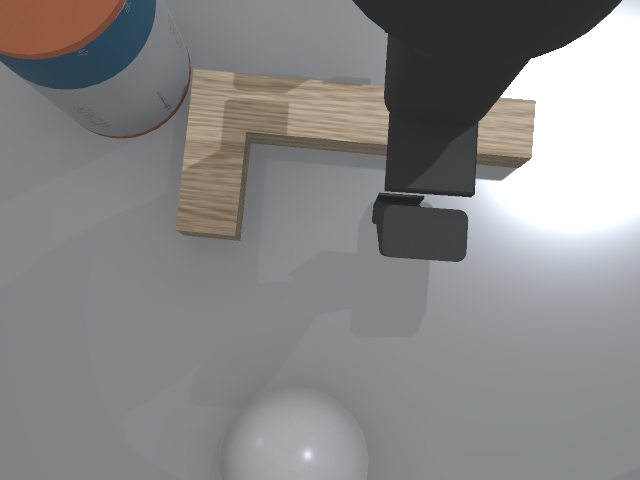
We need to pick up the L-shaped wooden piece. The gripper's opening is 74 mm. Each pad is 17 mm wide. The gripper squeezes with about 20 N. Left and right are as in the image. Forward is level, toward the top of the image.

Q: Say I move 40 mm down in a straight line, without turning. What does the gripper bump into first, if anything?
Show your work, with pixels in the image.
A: Path of the gripper's tip: (398, 119) to (390, 141)
Height above the table: 49 mm to 9 mm
Nothing is in the way.
Answer: Nothing
